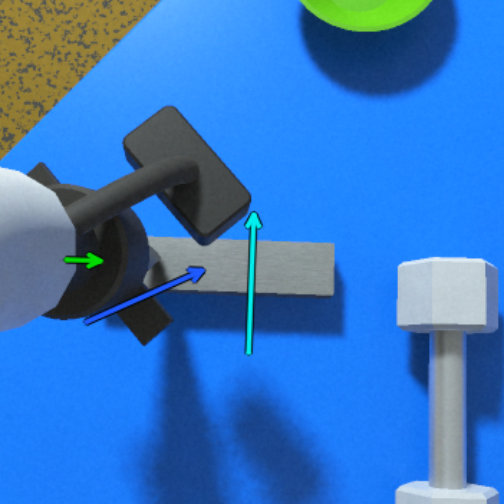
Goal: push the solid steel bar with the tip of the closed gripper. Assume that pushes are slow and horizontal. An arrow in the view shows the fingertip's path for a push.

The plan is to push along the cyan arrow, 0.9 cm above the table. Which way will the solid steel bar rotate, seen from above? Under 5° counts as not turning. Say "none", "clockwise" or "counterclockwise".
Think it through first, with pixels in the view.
The push goes from (248, 352) to (253, 214).
In the view, it goes mostly up.
The center of mass is at (213, 267).
The push's line passes right of the center of mass.
Pushing up, right of the center of mass, turns it counterclockwise.
Answer: counterclockwise
